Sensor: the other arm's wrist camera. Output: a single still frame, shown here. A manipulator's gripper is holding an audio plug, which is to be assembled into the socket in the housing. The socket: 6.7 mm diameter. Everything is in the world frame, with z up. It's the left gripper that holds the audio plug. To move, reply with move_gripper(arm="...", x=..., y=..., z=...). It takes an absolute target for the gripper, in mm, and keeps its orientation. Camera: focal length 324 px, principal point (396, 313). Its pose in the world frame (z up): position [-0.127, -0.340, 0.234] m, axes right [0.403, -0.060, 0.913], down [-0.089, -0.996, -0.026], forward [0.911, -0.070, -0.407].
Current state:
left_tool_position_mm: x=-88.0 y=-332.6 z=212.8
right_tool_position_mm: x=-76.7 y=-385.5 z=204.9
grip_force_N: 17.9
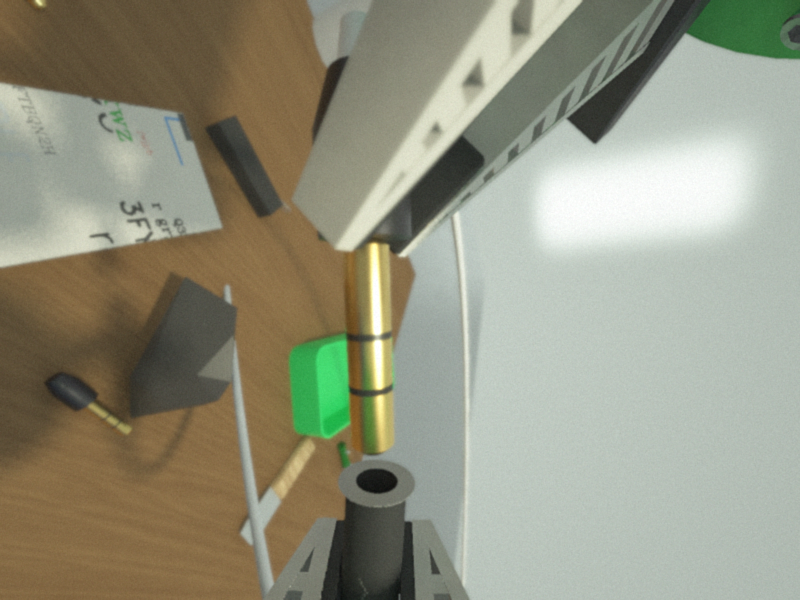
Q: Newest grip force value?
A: 17.9 N
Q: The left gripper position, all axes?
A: x=-88.0 y=-332.6 z=212.8
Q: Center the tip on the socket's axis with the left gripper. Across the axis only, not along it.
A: move_gripper(arm="left", x=-84.8, y=-332.6, z=212.2)
